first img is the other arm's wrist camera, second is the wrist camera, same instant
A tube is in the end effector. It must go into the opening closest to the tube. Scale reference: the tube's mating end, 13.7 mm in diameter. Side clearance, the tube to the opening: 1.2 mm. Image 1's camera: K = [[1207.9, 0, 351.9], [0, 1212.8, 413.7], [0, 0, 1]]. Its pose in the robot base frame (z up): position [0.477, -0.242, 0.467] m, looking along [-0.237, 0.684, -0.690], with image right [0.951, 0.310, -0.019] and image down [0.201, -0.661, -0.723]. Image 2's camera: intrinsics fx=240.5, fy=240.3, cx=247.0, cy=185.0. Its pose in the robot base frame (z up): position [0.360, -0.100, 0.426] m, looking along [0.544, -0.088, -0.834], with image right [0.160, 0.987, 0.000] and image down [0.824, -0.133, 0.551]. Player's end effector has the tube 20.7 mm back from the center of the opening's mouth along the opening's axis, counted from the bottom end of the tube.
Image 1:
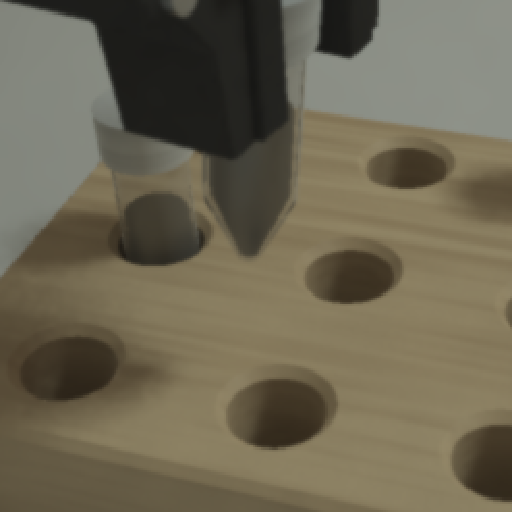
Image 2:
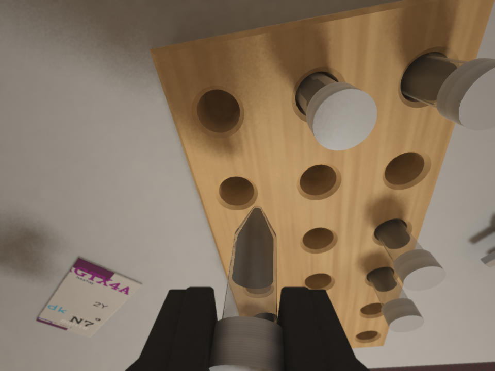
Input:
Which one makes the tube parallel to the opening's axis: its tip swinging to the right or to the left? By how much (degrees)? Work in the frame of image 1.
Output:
5° right
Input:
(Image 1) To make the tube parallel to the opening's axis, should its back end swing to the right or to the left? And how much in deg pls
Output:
5° left
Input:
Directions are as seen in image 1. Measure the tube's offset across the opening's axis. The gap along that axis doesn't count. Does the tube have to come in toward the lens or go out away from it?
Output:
in
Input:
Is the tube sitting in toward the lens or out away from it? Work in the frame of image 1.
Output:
out
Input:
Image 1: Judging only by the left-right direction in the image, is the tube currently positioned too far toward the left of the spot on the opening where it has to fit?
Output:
Yes
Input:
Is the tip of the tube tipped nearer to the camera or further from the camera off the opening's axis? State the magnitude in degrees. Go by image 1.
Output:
9° further
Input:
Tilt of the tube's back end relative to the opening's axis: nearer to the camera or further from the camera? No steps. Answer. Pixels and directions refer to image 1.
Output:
Nearer
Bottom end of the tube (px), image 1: (248, 254)
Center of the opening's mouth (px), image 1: (275, 405)
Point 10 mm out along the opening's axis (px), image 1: (271, 356)
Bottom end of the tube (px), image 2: (257, 208)
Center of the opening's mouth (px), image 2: (236, 193)
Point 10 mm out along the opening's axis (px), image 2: (235, 207)
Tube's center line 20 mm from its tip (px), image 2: (253, 258)
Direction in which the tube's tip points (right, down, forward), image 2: [0.08, -0.67, 0.73]
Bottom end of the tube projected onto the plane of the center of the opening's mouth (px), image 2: (255, 178)
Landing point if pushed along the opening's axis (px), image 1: (258, 358)
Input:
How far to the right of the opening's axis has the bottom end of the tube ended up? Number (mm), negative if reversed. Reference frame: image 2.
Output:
8.4
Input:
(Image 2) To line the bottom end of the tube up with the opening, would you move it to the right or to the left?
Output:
Left
